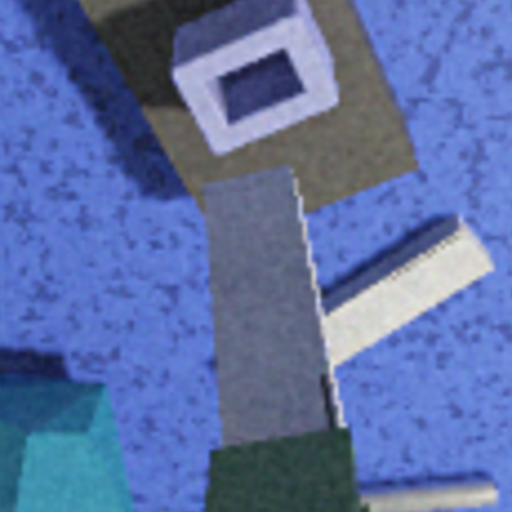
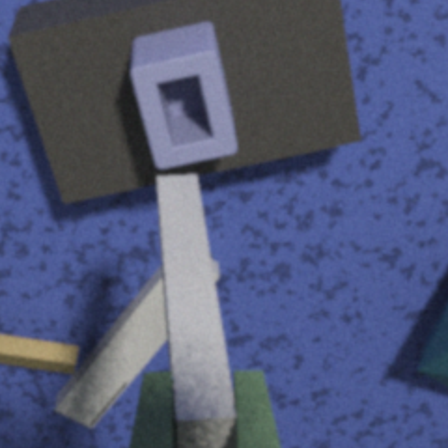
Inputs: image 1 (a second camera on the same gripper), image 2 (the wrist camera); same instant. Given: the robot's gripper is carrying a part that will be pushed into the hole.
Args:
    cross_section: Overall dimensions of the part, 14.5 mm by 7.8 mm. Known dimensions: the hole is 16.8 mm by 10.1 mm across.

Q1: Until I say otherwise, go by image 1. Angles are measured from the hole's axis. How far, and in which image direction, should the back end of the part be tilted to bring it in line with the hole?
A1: 3° to the left

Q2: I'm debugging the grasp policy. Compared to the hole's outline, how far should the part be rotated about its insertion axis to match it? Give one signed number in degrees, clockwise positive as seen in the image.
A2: -12°

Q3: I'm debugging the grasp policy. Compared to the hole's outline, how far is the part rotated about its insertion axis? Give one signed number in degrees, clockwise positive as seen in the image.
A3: 12°

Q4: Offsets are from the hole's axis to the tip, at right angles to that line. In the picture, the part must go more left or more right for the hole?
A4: More right

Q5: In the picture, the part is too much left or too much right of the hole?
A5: Too much left

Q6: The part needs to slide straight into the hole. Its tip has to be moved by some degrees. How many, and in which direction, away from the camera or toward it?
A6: 2 degrees, away from the camera.

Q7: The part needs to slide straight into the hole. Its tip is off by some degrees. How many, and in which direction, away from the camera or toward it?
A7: 2 degrees, toward the camera.

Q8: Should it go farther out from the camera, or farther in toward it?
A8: Farther out from the camera, 2.1 mm.

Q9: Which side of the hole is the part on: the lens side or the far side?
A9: the lens side
